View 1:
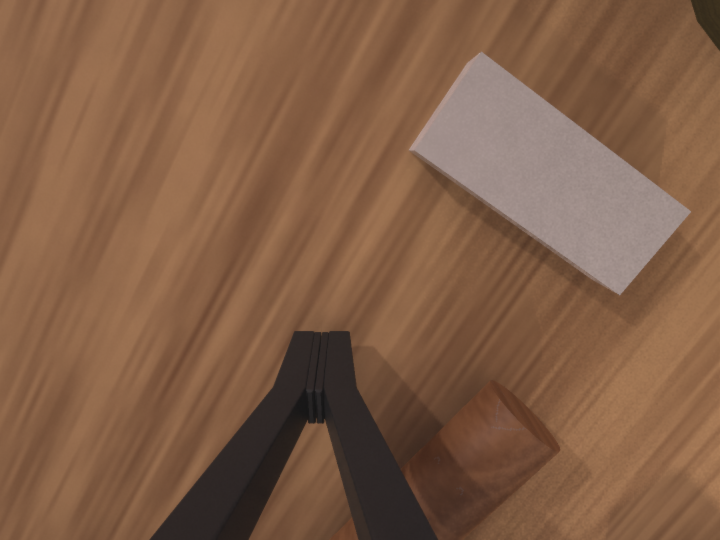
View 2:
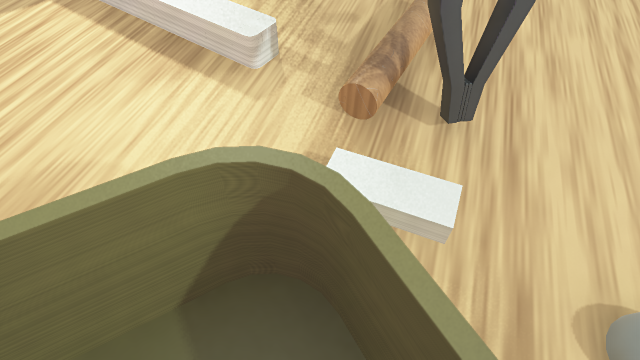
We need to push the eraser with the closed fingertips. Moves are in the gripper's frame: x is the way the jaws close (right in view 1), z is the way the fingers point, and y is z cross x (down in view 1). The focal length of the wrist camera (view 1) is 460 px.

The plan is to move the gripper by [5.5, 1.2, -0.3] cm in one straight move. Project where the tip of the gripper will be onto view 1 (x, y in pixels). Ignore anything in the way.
[528, 388]

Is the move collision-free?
No
